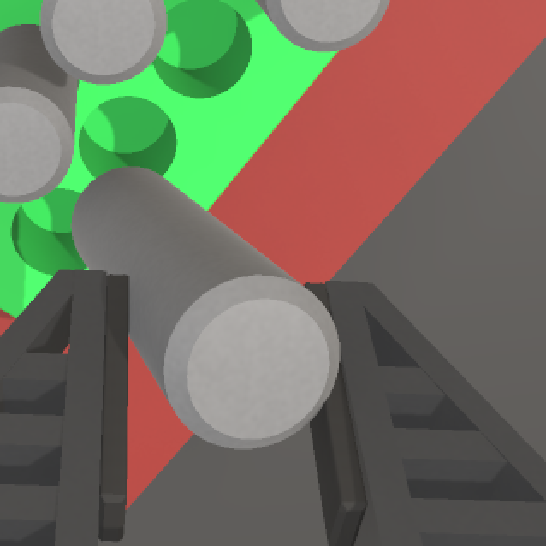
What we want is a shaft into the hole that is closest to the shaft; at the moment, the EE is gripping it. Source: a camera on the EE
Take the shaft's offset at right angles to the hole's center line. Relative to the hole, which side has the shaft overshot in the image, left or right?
Left

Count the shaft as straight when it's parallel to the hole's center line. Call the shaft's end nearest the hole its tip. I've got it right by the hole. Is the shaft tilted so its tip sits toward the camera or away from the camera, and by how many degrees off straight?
Tip away from the camera, 9°

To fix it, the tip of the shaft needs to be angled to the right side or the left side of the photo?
It needs to be angled to the right side.

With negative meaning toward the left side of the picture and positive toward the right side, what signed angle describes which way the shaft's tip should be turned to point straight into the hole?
+10°
